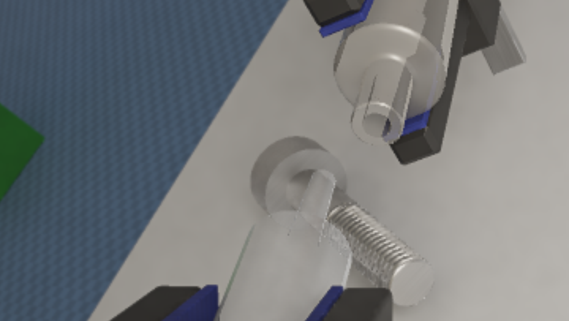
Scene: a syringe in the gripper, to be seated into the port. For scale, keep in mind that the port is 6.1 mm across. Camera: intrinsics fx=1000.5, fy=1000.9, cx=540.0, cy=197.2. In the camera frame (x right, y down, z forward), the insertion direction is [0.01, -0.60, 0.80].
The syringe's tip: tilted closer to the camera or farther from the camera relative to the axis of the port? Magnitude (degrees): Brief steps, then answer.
If it were straight, the syringe would be seen about 38° from end-on
It's seen about 40° from end-on
Its back end leans 40 - 38 = 2° farther from the camera, so its tip points closer to the camera
=> 2° closer
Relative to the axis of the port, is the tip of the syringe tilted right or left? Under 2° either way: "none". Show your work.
Tip at [323, 179]
30 mm back along its center line: [287, 288]
If it were straight, that would be at [291, 284]
The difference has a component of 3.0 px left
At about 6.11 px/mm, that's 3.0 / 6.11 = 0.5 mm
Its back end leans asin(0.5 / 30) = 1° that way, so its tip points right
=> none
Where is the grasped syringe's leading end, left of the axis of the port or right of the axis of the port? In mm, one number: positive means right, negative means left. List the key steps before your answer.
Tip at [323, 179], port at [376, 125]
Gap along the axis ≈ 23.6 mm
Pushed straight in, it lands at [343, 113]
Its miss has a component of 34.7 px left
Scale that way ≈ 4.83 px/mm
Offset = 34.7 / 4.83 = 7.2 mm
=> -7.2
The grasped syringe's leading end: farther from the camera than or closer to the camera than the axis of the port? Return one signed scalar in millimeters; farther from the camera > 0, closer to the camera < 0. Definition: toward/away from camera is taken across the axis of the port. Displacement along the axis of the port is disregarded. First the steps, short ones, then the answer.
Tip at [323, 179], port at [376, 125]
Gap along the axis ≈ 23.6 mm
Pushed straight in, it lands at [343, 113]
Its miss has a component of 2.4 px closer to the camera
Scale that way ≈ 3.93 px/mm
Offset = 2.4 / 3.93 = 0.6 mm
=> -0.6
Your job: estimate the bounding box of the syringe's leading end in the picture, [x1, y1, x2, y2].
[311, 169, 335, 188]
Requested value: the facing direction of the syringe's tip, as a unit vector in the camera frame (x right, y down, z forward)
[0.03, -0.62, 0.78]
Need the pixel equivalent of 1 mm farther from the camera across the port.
3.9
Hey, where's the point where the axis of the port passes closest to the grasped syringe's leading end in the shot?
[359, 191]
